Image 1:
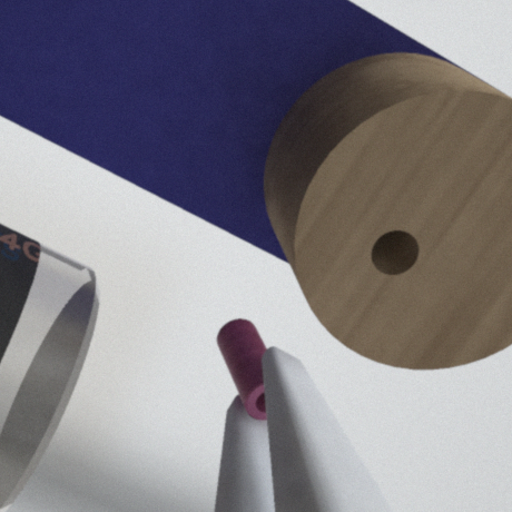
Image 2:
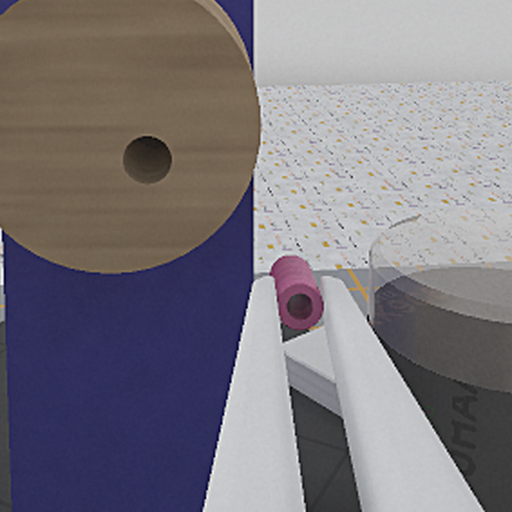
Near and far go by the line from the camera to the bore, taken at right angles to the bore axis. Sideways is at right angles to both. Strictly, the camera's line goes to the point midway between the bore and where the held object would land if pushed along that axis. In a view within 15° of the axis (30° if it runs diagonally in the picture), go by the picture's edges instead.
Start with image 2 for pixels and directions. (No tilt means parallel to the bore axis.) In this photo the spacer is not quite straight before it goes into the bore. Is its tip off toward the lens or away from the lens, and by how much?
Away from the lens, 9°
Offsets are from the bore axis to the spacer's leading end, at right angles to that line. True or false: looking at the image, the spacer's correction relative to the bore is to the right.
False
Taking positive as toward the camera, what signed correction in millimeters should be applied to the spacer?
+17.1 mm
